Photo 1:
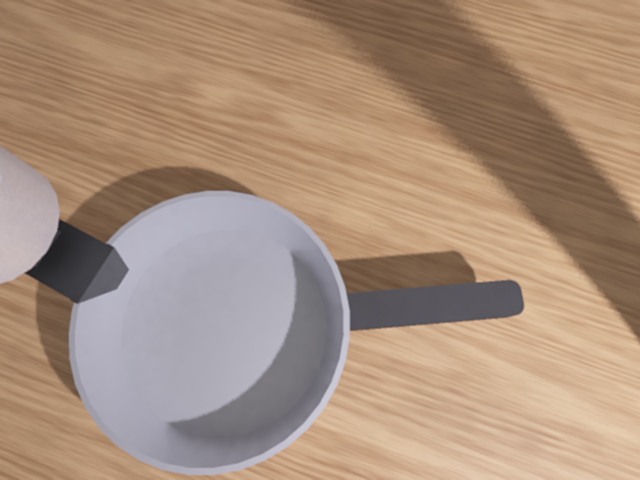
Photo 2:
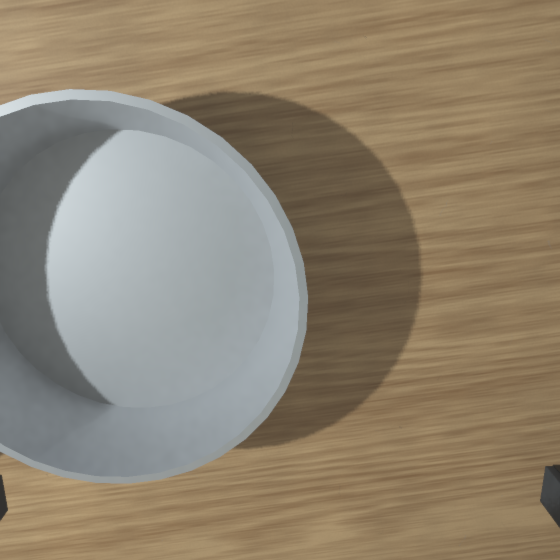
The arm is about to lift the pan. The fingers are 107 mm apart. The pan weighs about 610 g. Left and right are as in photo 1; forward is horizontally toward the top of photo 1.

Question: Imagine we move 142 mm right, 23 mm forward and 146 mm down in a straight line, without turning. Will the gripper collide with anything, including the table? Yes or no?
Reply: Yes
